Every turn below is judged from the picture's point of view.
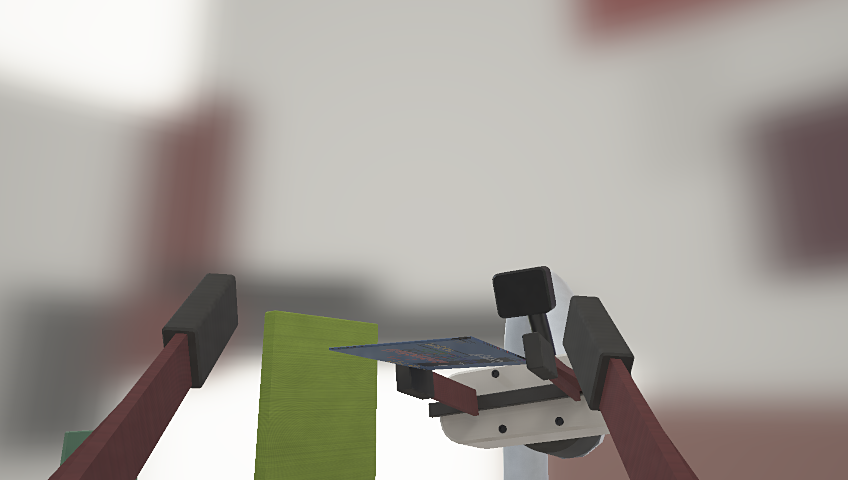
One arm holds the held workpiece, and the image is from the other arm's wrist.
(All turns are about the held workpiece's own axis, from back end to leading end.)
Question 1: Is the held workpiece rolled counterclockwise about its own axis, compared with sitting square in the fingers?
no
